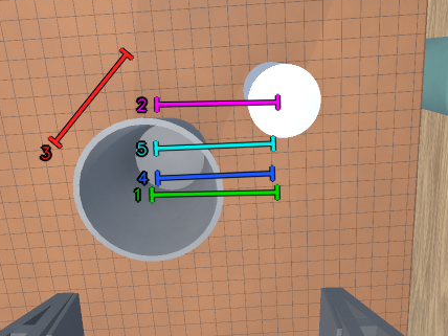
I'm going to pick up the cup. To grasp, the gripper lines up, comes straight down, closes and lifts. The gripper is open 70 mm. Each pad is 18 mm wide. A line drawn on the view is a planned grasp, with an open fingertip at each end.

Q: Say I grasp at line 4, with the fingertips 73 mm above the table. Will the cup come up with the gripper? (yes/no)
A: yes
